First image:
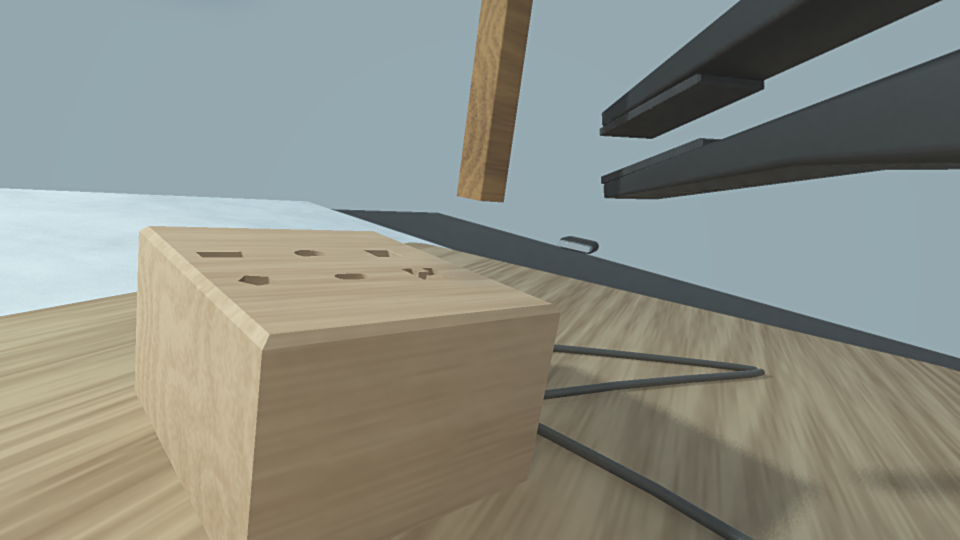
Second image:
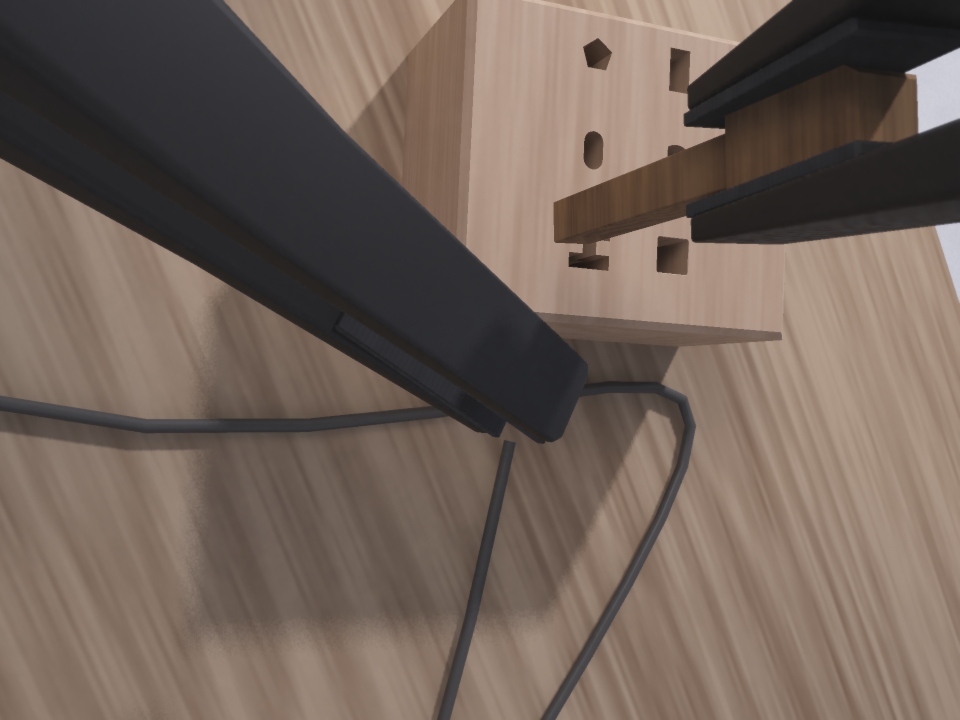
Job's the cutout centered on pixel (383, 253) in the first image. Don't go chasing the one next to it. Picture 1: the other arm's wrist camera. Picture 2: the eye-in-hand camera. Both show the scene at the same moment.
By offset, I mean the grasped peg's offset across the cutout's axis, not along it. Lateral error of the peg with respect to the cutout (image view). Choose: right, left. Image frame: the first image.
Right
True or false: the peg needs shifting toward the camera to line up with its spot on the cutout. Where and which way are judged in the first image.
False
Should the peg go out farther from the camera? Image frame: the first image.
Yes
